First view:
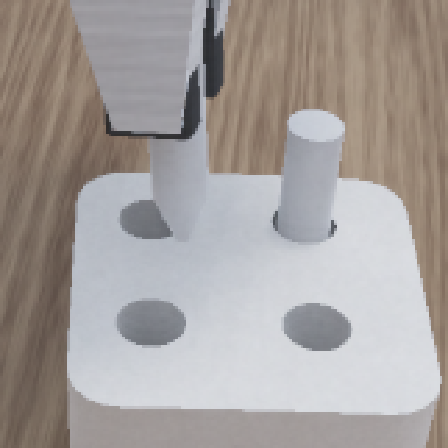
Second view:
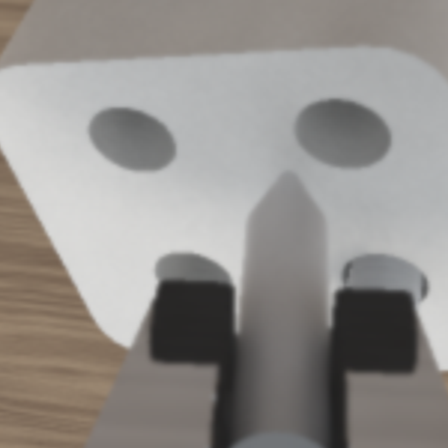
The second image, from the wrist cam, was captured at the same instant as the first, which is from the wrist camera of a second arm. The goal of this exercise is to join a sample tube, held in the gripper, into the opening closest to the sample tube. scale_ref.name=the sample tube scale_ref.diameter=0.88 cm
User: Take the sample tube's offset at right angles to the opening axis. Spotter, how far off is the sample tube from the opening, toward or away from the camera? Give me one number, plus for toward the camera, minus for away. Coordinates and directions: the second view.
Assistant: -7.3 mm

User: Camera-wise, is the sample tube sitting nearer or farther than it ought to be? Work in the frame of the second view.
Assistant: farther

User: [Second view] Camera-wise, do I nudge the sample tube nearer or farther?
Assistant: nearer

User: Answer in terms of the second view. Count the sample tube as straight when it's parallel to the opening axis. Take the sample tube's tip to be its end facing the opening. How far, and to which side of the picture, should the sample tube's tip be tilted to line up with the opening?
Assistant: 9° to the right

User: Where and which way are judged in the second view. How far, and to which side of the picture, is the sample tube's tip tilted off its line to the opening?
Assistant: 9° to the left

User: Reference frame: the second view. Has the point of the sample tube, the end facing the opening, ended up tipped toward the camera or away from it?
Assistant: Away from it

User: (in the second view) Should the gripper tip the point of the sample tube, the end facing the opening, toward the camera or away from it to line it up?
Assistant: Toward the camera

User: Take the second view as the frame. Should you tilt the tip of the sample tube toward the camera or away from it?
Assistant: toward

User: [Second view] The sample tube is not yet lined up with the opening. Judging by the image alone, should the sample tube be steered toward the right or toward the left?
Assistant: Toward the right

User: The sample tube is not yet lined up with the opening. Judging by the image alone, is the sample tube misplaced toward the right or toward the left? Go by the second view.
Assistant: Toward the left

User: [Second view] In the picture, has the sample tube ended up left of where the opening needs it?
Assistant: Yes
